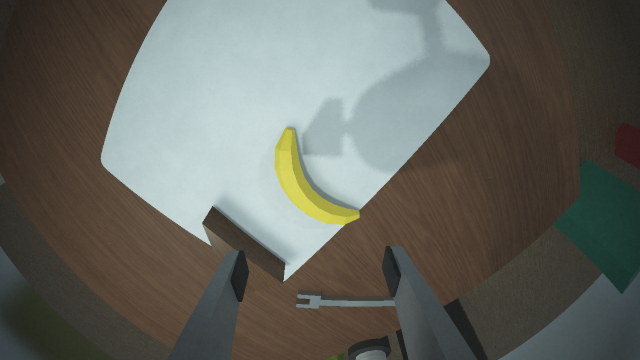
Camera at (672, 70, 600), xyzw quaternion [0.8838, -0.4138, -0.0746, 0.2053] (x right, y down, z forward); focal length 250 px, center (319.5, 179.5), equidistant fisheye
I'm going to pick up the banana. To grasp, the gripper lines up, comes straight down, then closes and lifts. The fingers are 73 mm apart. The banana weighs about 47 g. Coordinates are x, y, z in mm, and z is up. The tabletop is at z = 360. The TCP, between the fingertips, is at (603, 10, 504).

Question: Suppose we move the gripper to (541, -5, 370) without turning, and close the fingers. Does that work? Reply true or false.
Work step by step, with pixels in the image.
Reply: Open fingertips: (254, 214) and (320, 213)
Their height above the table: 10 mm
Way in: a finger hits the banana at (321, 213).
Answer: false

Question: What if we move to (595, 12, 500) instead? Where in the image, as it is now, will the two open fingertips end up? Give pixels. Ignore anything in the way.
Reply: (239, 261) and (369, 258)

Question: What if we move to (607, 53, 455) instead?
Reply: (212, 172) and (322, 168)
